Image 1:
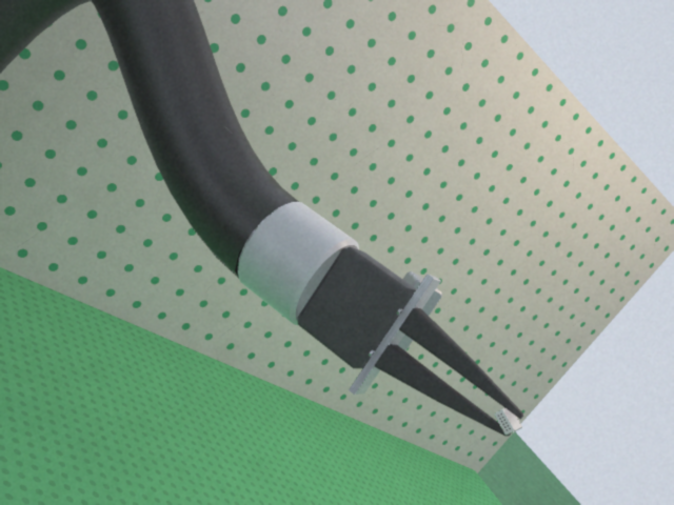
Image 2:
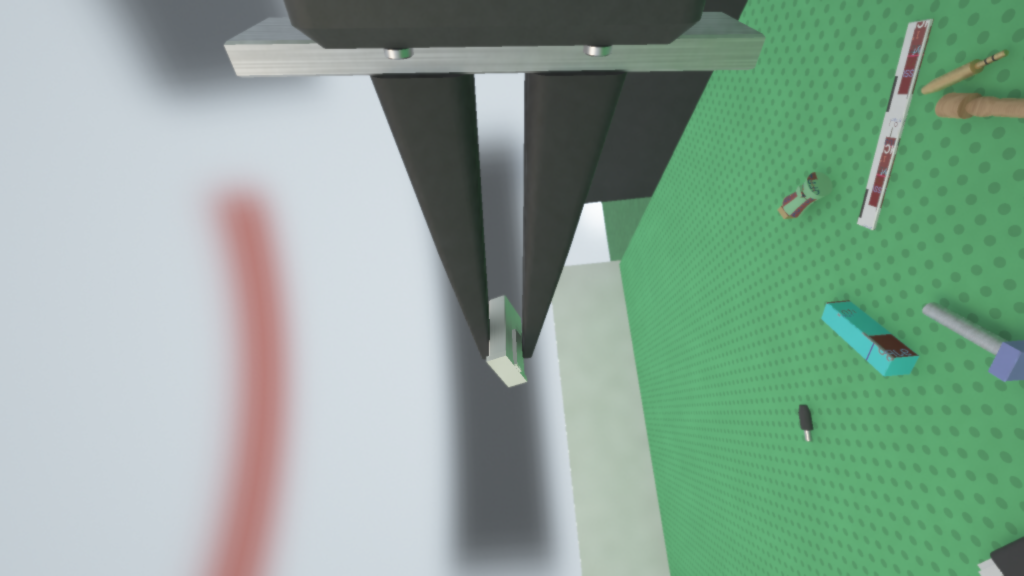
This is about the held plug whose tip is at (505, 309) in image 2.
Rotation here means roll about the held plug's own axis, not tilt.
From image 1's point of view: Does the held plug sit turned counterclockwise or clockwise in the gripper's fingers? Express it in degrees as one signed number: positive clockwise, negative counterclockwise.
25
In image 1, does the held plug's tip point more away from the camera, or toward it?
toward
